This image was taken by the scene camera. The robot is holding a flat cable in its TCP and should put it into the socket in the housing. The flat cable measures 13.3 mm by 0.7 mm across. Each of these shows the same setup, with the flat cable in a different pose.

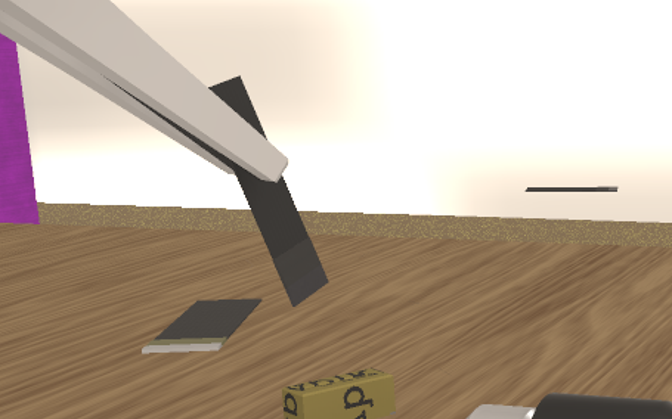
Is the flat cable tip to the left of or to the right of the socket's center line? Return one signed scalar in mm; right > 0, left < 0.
-3.9
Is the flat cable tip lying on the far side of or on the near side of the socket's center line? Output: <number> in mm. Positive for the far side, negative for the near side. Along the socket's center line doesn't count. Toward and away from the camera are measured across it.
-0.1
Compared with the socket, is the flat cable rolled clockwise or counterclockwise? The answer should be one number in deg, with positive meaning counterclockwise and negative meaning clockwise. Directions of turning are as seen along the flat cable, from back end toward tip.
+29

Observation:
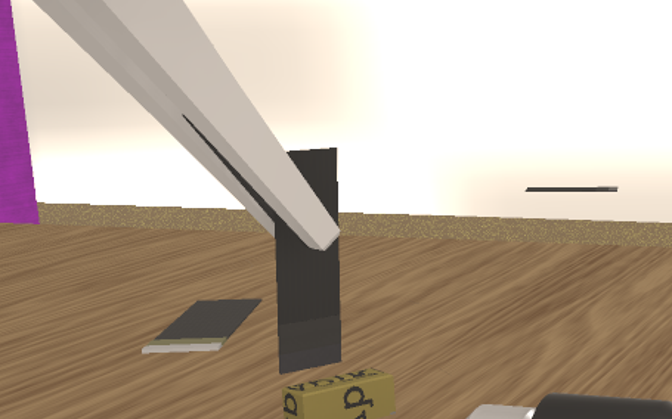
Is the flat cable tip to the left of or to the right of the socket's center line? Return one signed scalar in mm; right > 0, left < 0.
-5.1
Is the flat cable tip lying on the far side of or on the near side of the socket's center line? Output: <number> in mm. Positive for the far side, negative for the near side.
-2.9
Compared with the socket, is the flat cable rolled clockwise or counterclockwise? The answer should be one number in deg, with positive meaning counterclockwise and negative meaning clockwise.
0

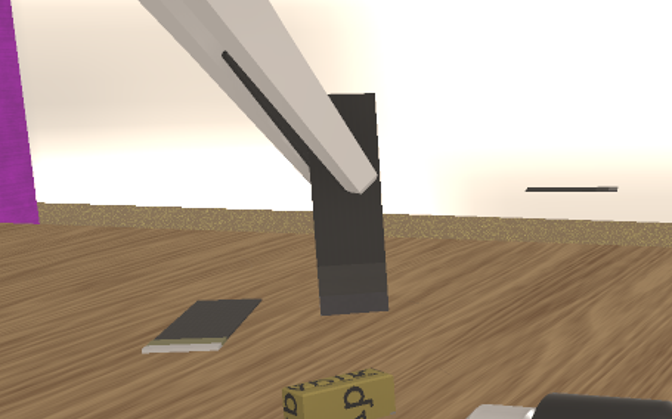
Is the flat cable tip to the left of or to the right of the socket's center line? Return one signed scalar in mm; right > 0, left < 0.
+4.2
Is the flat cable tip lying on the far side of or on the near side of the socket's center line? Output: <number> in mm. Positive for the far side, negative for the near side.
+0.7
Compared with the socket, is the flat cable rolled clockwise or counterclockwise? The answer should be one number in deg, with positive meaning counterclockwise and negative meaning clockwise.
-26

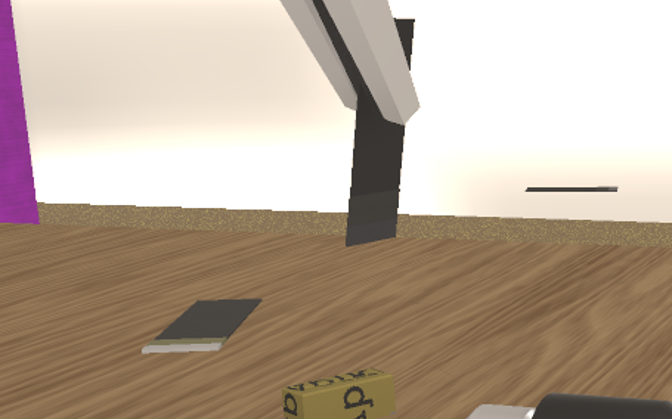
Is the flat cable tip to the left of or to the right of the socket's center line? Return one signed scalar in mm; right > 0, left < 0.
+8.2
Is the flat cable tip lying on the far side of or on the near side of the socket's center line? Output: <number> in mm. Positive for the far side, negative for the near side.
-2.6
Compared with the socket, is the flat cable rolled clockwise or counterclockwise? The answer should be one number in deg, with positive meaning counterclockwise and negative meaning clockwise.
+14

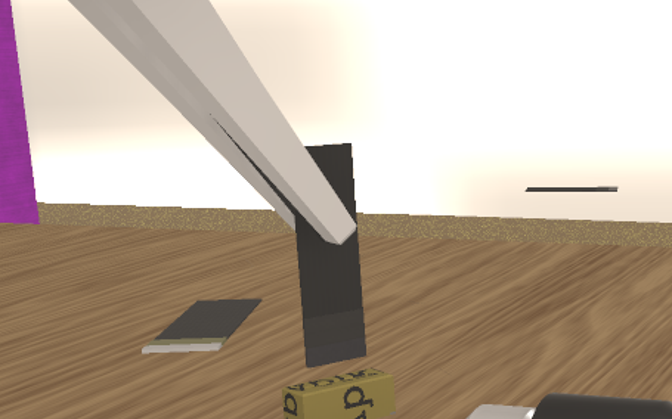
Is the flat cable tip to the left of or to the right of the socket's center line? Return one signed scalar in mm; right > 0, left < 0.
0.0
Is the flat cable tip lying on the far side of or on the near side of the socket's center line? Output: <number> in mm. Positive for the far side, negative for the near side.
0.0
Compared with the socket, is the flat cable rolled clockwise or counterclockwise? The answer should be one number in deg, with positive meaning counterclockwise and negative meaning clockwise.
0

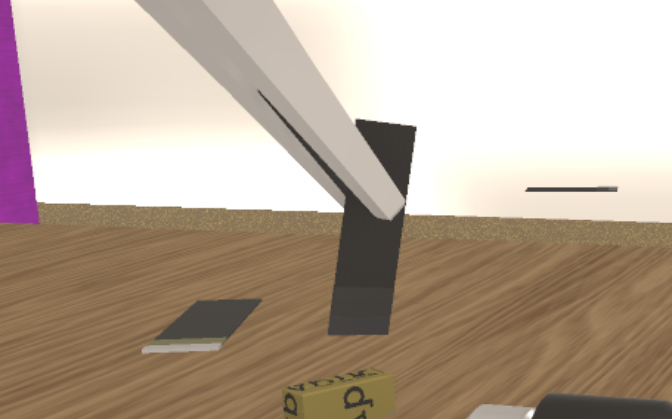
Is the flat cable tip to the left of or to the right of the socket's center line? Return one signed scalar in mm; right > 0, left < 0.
+4.5
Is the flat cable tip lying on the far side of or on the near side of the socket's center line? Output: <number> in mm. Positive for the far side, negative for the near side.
+2.8
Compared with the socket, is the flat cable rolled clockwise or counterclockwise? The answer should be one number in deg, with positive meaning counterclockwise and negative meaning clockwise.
-4

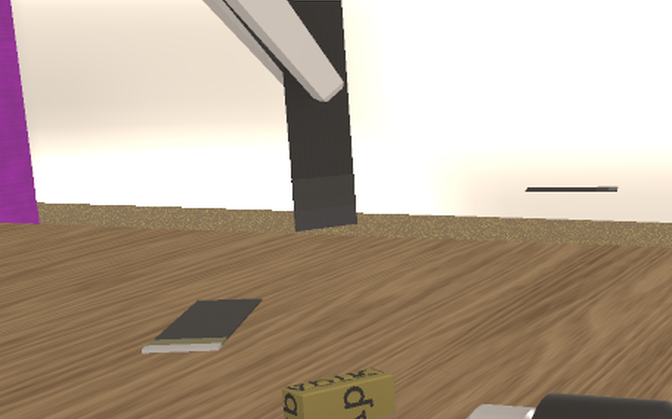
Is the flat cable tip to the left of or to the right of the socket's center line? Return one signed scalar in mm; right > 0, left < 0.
0.0
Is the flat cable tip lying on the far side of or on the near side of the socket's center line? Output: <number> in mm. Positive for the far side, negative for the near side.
0.0
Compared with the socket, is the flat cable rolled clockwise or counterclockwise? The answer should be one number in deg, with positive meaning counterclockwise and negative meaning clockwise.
0

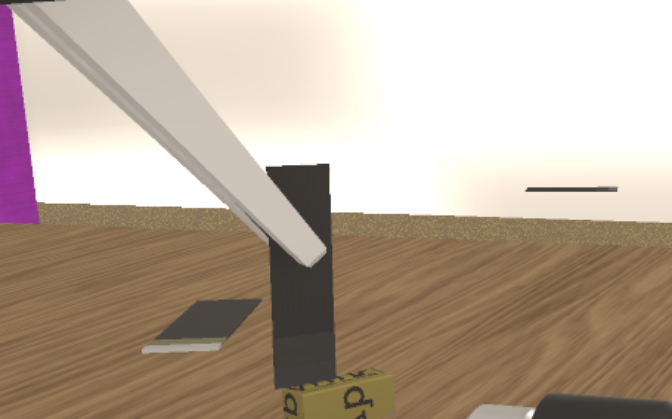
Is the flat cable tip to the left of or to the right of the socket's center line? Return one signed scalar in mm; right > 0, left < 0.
-6.3
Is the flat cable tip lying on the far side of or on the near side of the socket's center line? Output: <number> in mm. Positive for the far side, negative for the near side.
-1.9
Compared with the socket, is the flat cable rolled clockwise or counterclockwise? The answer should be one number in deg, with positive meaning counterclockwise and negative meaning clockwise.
+1
